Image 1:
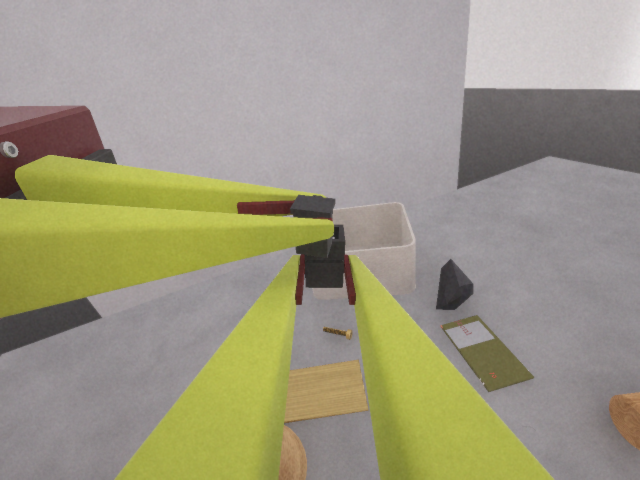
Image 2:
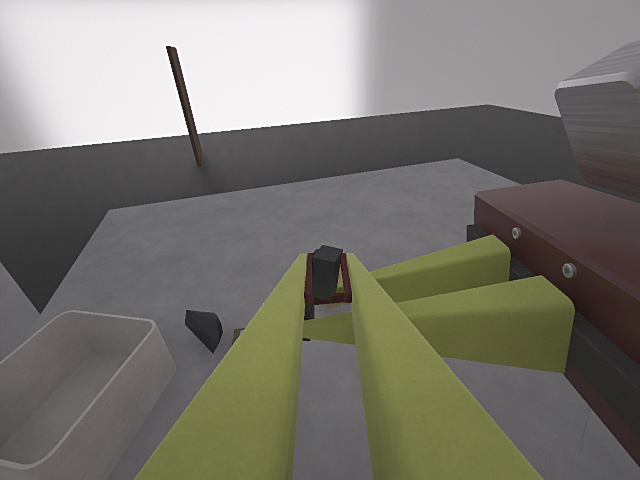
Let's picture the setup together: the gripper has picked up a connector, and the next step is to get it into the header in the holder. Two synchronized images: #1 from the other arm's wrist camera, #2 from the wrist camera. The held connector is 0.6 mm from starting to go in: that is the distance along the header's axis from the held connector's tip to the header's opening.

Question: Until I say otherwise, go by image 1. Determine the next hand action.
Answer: Swing the connector's rear end 5° farther from the camera, pivoting on its tip. Twist it 13° counterclockwise, as seen from its rear end. Move the connector 3.8 mm right and 12.1 mm farther from the camera. Then slide it straight in.

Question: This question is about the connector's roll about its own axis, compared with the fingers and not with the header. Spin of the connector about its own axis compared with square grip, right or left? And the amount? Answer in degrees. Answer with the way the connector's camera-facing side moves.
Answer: left, 18°

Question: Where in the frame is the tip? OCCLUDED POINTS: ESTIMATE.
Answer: (314, 248)

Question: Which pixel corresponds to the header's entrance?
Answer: (324, 232)

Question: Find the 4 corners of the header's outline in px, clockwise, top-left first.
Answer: (310, 227), (338, 227), (339, 238), (309, 238)

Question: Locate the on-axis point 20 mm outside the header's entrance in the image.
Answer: (324, 184)

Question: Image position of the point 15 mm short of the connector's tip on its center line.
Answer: (313, 212)

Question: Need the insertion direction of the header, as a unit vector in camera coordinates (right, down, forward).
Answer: [0.00, 0.85, 0.53]

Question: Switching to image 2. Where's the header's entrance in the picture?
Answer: (297, 287)

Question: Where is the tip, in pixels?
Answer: (324, 292)

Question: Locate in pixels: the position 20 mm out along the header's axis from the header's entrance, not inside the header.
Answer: (295, 245)

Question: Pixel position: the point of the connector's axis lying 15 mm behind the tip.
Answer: (327, 260)

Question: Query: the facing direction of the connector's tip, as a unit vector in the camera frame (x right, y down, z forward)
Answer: [-0.08, 0.91, 0.40]

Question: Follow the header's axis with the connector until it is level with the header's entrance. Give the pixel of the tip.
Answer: (324, 293)

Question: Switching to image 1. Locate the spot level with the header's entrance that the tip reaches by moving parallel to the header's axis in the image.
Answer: (314, 250)
